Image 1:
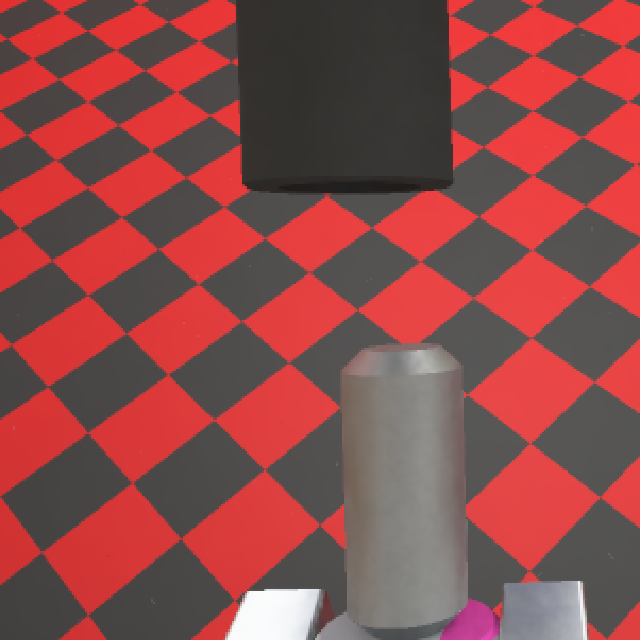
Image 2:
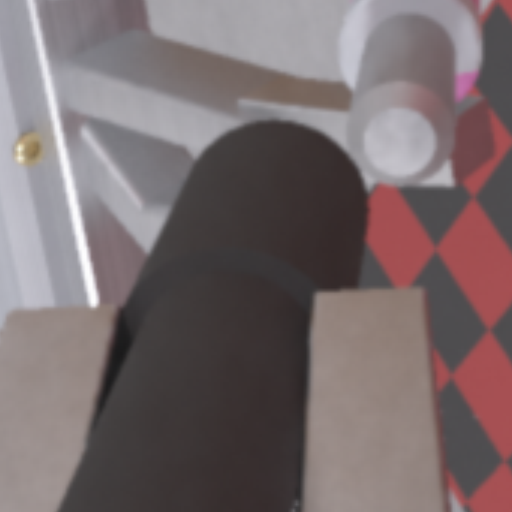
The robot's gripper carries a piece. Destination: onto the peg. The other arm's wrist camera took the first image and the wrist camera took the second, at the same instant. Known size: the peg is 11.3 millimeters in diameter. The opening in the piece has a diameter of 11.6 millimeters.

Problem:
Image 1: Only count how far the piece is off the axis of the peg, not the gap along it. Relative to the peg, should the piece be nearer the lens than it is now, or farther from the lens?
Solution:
Farther
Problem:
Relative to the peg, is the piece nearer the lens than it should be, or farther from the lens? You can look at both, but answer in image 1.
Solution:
Nearer
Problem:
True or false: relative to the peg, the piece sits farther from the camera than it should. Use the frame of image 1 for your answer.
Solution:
False
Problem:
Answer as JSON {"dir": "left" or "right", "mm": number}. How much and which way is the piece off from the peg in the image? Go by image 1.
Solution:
{"dir": "left", "mm": 4.0}
